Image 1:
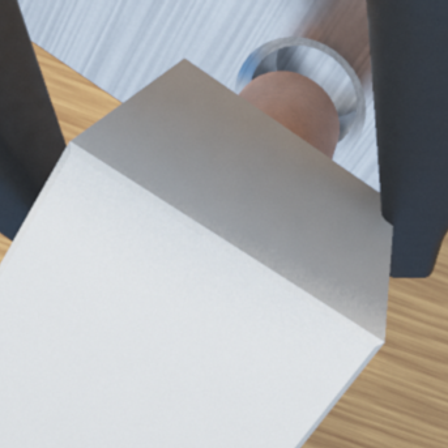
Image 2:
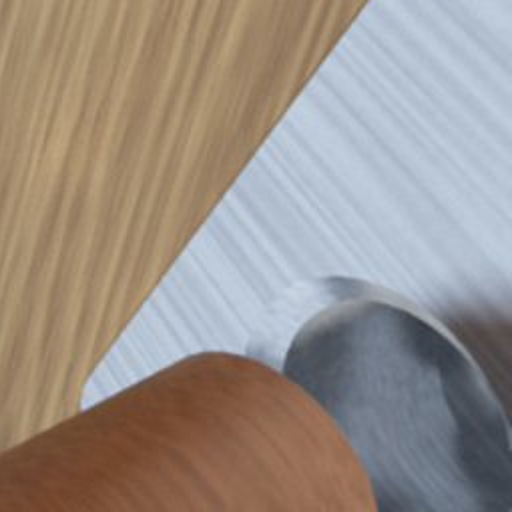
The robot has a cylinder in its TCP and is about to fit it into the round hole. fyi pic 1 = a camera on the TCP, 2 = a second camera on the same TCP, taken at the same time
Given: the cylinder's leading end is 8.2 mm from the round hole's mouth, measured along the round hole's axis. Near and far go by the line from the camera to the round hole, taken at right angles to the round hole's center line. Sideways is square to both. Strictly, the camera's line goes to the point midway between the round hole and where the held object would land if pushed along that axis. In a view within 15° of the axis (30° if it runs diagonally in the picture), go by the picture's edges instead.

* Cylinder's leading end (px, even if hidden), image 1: [287, 123]
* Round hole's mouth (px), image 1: [300, 104]
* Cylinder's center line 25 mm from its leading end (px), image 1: [262, 167]
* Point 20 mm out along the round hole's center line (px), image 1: [266, 151]
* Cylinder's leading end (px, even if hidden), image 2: [275, 462]
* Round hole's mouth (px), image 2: [366, 438]
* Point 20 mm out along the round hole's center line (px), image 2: [136, 501]
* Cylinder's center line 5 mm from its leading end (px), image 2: [226, 492]
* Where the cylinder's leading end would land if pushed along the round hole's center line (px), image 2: [365, 438]
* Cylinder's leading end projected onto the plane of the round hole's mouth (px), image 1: [300, 105]
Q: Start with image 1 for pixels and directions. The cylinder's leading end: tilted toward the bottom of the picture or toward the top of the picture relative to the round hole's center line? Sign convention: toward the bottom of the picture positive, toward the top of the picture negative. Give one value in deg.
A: 8
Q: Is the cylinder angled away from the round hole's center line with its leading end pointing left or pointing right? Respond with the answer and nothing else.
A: Left
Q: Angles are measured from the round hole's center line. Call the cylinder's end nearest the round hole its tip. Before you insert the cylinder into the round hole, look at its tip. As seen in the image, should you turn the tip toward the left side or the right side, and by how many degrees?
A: The right side, 8 degrees
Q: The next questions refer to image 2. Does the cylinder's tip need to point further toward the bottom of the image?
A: Yes
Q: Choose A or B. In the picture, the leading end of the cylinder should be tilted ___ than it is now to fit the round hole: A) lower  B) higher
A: A
